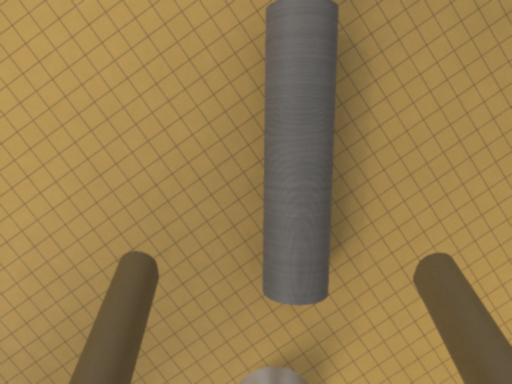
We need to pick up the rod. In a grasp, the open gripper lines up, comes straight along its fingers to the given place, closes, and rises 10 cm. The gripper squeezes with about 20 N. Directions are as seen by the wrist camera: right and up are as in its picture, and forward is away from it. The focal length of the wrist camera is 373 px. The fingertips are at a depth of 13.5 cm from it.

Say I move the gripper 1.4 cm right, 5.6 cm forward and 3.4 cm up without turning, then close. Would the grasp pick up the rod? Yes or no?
No

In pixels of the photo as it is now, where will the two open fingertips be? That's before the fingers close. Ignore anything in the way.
(215, 181) and (397, 182)

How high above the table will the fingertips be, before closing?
4.4 cm

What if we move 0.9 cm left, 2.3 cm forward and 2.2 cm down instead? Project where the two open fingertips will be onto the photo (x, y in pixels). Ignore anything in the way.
(150, 312) and (370, 312)

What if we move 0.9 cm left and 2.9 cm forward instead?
(155, 256) and (367, 257)
